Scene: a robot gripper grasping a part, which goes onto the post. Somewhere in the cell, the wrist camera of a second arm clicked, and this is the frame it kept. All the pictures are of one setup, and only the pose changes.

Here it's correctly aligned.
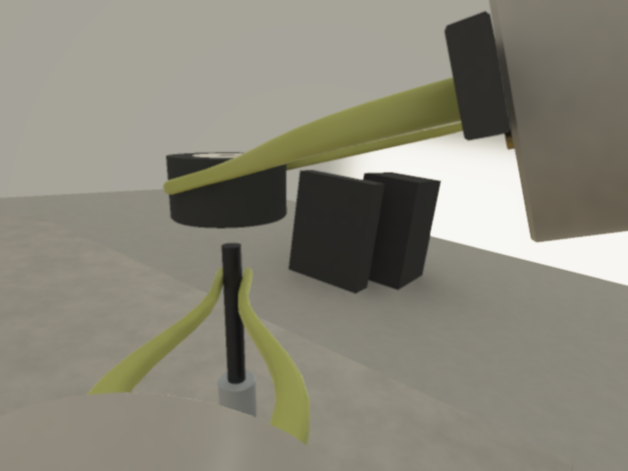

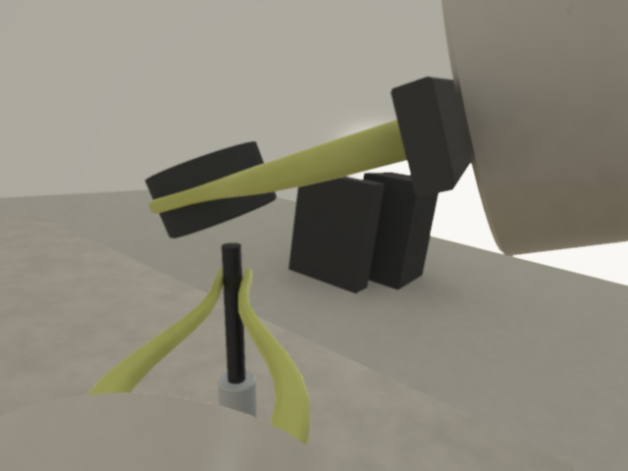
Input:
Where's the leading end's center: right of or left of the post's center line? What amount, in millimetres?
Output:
Left, 1.9 mm

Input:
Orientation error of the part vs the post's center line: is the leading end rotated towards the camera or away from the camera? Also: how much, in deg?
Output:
Towards, 8 degrees

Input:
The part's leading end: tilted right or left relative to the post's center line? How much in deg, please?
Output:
Right, 19 degrees

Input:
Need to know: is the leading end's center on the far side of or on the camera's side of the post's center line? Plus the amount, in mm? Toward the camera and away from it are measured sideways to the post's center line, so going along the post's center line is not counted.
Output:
Far side, 1.2 mm

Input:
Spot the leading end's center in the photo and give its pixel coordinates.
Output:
(225, 217)

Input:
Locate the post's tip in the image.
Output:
(231, 245)

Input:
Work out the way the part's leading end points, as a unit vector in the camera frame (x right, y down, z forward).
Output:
[0.34, 0.92, 0.17]

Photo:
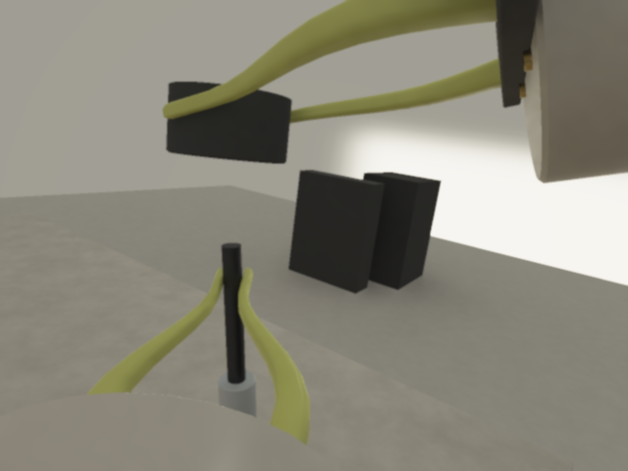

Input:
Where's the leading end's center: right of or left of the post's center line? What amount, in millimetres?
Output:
0.0 mm

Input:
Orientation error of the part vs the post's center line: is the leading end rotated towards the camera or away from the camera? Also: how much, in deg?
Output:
Towards, 2 degrees

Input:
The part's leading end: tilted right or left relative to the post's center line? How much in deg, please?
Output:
Left, 6 degrees

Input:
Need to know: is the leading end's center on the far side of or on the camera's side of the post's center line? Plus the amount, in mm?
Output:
0.0 mm

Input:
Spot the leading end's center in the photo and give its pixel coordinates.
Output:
(227, 158)

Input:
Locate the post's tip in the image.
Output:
(231, 245)

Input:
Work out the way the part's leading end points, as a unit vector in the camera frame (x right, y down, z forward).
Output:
[-0.10, 0.98, 0.19]

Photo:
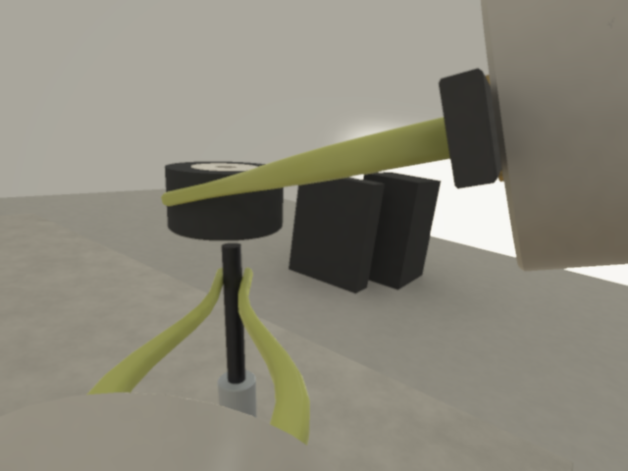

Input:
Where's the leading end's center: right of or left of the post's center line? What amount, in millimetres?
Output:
Left, 1.4 mm

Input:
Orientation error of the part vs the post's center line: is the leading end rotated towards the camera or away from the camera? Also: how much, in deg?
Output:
Away, 1 degree

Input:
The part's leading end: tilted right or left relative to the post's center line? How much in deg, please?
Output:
Left, 2 degrees

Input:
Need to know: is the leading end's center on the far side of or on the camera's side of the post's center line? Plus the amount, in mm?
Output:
Far side, 1.1 mm

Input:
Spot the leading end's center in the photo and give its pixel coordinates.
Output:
(226, 226)

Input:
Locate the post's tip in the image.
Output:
(231, 245)

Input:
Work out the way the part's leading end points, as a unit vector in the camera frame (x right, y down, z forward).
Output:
[-0.04, 0.96, 0.26]

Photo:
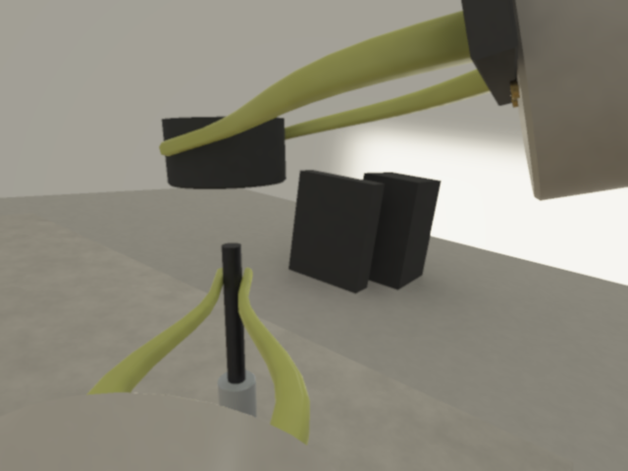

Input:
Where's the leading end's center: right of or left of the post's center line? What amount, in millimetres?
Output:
Left, 0.1 mm

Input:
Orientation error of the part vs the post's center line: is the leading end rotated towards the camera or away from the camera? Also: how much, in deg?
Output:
Towards, 1 degree

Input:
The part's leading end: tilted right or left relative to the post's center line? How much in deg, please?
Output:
Right, 1 degree

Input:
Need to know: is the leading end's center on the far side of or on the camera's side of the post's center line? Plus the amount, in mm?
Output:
0.0 mm

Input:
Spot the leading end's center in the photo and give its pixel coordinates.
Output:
(228, 182)

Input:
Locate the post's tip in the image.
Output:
(231, 245)

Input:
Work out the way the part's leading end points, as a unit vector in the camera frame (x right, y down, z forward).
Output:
[0.01, 0.97, 0.24]
